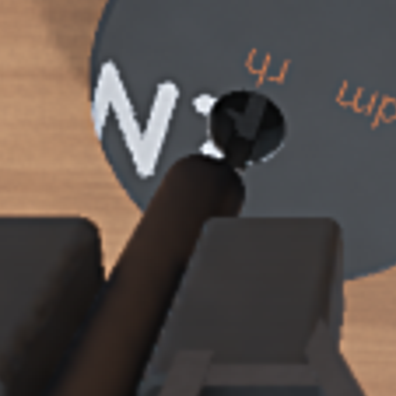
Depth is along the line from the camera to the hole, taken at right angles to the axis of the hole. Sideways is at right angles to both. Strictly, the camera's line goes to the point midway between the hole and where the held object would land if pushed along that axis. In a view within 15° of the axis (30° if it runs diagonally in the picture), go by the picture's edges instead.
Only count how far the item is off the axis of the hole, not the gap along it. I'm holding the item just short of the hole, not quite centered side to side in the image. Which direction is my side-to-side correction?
Rightward.
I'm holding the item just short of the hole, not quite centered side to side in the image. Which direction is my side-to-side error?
Leftward.
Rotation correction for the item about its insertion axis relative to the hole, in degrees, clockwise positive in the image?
+21
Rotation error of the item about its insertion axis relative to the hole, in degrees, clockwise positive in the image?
-21
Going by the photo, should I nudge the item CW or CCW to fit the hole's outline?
Nudge it 21° CW.
